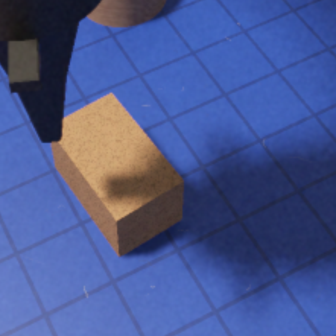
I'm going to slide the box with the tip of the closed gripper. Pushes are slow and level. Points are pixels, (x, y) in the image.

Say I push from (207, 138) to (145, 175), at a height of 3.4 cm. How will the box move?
It slides, and turns clockwise by about 20° (seen from above).
